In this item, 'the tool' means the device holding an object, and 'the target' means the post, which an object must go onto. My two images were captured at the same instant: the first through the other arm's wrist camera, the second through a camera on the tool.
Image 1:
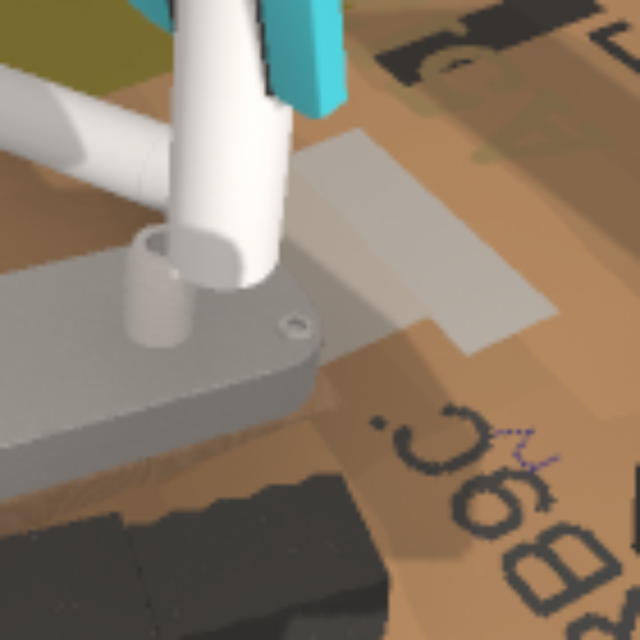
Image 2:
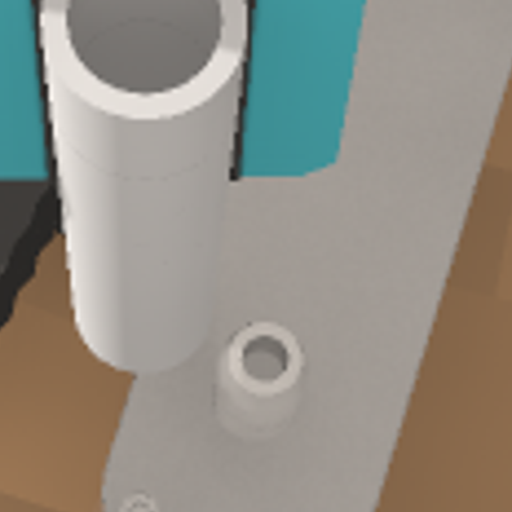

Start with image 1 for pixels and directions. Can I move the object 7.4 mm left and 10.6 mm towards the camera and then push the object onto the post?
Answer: Not yet. That move goes the wrong way. Move the object 7.4 mm left and 10.6 mm away from the camera. Then slide it straight on.
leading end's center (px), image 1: (221, 252)
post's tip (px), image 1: (163, 243)
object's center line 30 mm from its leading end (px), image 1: (237, 45)
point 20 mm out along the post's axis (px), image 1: (173, 116)
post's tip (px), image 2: (265, 358)
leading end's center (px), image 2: (143, 307)
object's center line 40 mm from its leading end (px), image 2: (144, 87)
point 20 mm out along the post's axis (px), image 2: (284, 289)
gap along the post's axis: 8.1 mm
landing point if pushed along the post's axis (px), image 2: (143, 334)
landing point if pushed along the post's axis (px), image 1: (216, 302)
